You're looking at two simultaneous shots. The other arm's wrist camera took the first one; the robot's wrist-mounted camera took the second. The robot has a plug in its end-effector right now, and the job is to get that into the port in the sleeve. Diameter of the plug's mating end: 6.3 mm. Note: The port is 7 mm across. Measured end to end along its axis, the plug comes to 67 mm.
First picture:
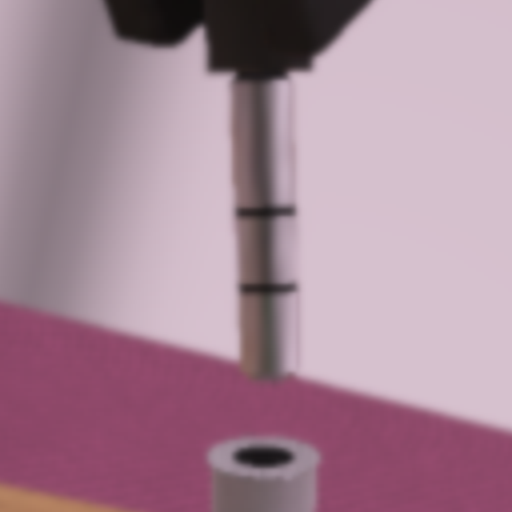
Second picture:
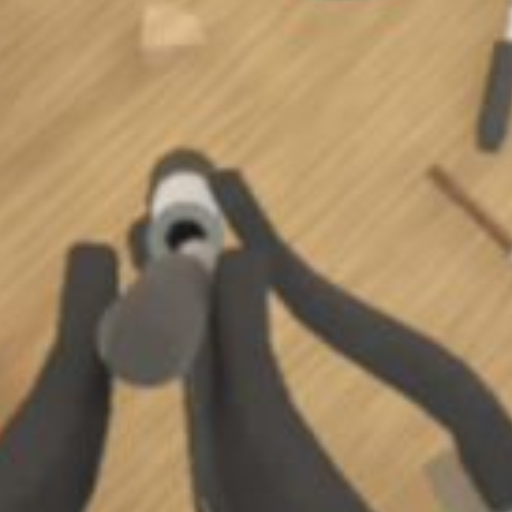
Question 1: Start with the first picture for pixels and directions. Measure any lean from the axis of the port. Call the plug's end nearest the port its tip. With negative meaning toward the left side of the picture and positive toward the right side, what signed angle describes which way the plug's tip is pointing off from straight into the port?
+2°
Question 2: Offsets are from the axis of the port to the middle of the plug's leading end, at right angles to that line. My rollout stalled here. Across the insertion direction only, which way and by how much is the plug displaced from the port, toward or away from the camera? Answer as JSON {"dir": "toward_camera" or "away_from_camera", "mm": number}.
{"dir": "toward_camera", "mm": 2.0}
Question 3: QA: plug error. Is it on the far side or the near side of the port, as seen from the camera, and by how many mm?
Near side, 2.0 mm
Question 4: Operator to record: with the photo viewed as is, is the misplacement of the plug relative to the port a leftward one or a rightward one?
Rightward
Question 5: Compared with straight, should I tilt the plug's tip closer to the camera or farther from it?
Farther from the camera.
